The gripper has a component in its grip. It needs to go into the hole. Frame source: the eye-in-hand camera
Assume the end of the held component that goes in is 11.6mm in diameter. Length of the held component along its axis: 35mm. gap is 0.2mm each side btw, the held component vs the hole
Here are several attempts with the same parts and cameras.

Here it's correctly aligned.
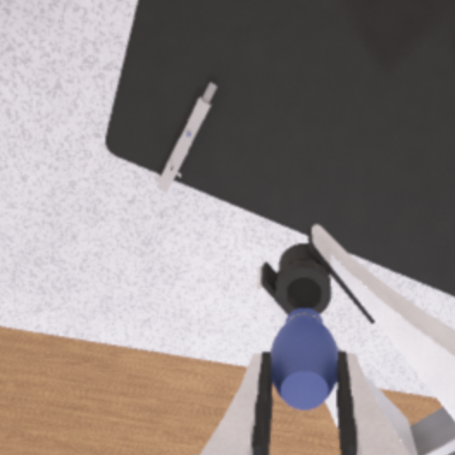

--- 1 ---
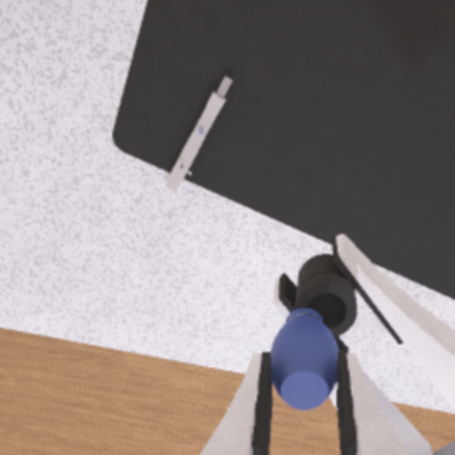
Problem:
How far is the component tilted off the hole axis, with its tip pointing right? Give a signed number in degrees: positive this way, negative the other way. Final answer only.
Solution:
-1.0
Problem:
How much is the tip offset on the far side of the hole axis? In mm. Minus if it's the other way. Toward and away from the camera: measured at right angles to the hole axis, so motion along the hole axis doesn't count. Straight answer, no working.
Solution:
4.2
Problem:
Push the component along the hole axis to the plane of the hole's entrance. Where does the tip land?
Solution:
[304, 324]

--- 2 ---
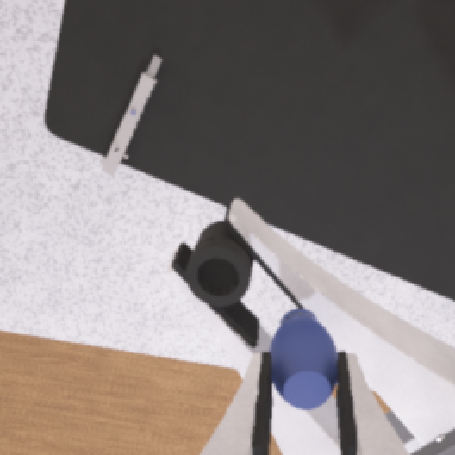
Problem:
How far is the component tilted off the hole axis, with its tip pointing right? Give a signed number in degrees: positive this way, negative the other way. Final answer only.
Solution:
-3.4
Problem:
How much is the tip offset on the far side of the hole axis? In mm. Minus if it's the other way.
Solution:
11.0
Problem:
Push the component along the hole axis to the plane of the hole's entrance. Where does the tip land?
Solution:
[299, 323]

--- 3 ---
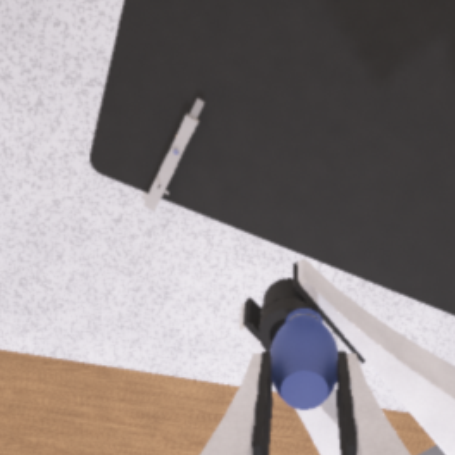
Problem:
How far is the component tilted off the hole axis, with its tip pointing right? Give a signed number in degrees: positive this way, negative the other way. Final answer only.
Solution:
0.0
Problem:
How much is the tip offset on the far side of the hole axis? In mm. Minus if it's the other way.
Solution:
-5.3
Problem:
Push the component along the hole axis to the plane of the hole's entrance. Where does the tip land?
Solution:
[304, 320]

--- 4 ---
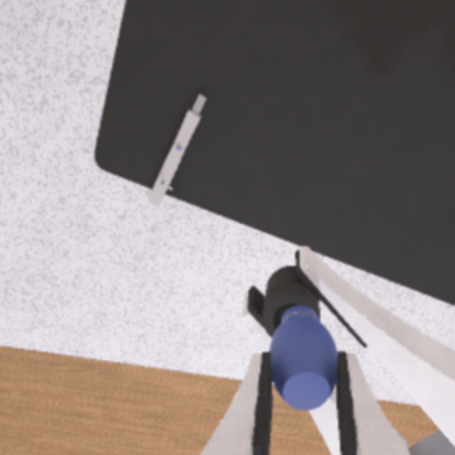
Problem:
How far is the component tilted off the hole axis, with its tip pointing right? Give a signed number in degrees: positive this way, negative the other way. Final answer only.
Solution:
-2.9
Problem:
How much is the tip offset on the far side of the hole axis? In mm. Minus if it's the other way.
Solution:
-4.3
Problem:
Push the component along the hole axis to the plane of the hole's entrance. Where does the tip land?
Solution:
[300, 308]

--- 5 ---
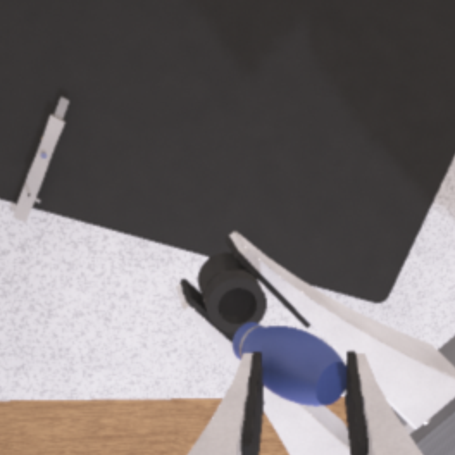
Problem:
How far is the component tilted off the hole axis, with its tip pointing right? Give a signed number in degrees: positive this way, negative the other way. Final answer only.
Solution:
-25.9
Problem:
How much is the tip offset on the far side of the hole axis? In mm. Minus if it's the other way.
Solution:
4.8
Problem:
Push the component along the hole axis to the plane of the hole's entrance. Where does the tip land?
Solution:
[238, 321]

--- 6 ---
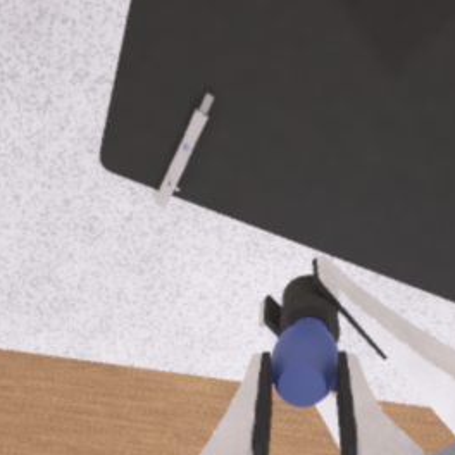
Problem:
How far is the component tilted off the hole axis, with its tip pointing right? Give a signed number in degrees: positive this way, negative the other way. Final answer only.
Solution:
3.7
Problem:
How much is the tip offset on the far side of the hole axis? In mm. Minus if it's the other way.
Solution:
0.0
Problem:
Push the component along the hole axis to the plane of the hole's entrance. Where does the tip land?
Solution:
[309, 333]

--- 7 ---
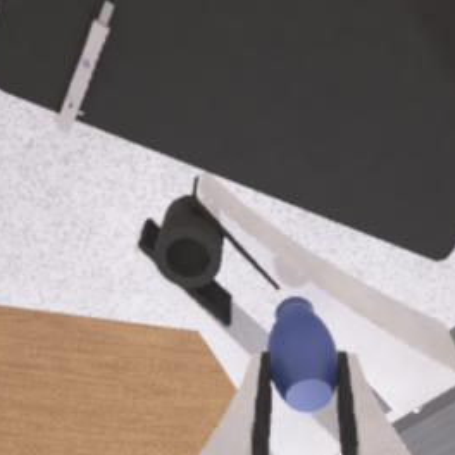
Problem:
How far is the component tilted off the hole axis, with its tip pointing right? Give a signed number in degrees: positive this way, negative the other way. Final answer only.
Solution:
-4.0
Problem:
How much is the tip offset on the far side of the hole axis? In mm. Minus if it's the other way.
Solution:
14.6
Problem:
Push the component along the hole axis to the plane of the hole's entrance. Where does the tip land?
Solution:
[294, 310]
